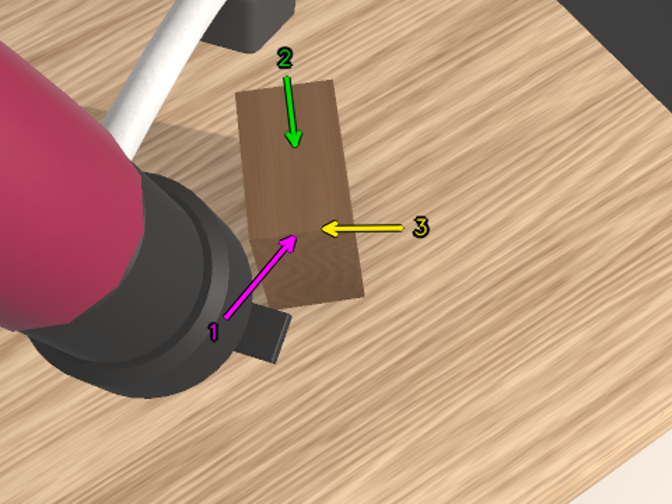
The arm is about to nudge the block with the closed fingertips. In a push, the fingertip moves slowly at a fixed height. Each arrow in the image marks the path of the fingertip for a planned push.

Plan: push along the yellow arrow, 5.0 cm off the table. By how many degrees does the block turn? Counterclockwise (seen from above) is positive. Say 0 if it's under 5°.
-23

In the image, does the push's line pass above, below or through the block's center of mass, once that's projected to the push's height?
Below it

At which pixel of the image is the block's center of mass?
(301, 196)
